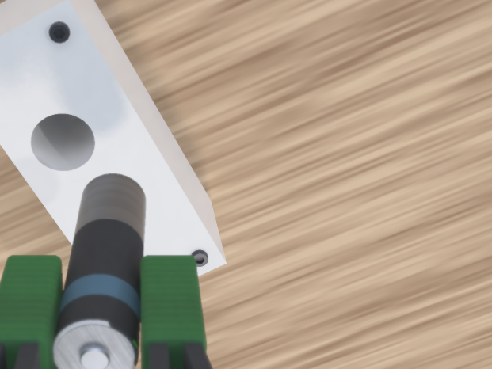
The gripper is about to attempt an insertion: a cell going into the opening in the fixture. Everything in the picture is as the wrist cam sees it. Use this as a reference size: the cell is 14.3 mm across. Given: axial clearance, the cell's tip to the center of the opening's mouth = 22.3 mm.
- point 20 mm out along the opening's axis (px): (59, 183)
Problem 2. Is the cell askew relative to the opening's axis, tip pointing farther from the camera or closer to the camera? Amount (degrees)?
closer, 0.4 degrees
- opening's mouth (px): (62, 142)
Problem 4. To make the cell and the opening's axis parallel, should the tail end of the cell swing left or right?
right
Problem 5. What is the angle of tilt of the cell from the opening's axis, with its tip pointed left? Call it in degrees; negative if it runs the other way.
-4.5
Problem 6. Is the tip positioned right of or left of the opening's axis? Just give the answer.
right
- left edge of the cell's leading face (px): (81, 198)
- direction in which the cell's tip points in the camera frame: [0.03, -0.49, 0.87]
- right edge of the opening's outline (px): (94, 143)
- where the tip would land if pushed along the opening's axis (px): (112, 154)
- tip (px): (113, 200)
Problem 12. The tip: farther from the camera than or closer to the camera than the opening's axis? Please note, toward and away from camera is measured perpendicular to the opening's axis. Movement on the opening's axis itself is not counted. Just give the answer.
farther
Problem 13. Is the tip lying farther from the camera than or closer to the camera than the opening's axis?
farther
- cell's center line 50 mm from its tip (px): (95, 355)
